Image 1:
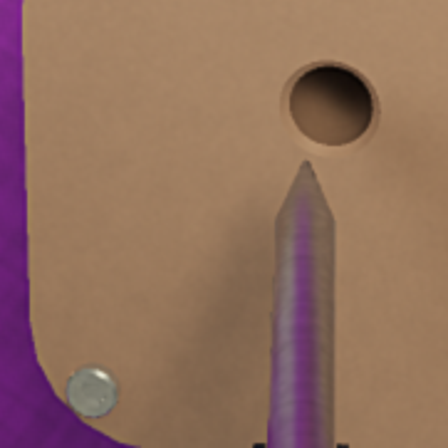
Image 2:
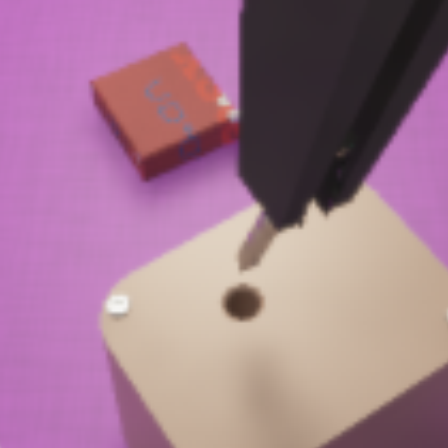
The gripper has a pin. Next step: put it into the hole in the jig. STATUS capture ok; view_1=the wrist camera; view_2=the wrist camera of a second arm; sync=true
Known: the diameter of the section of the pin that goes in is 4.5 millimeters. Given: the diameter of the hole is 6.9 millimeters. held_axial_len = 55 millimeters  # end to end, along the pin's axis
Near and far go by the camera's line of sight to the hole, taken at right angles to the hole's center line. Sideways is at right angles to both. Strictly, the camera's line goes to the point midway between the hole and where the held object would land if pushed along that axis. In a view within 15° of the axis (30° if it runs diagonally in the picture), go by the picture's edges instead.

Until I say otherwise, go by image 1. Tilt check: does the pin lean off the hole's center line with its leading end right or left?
left
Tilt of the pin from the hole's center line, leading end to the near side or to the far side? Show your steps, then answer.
Leading end at (306, 163)
20 mm back along its center line: (302, 358)
If it were straight, that would be at (255, 281)
The difference has a component of 59.9 px to the far side
At about 13.34 px/mm, that's 59.9 / 13.34 = 4.5 mm
Its rear end leans asin(4.5 / 20) = 13° that way, so its leading end points to the near side
Answer: near side
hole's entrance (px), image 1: (329, 109)
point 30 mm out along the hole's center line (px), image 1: (258, 274)
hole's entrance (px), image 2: (242, 302)
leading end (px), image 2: (240, 271)
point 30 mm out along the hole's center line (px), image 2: (235, 205)
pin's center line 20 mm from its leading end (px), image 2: (268, 223)
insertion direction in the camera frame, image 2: [0.05, 0.77, 0.63]
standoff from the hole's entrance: 10.6 mm
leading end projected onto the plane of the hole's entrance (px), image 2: (242, 303)
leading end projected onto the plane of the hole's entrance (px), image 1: (328, 111)
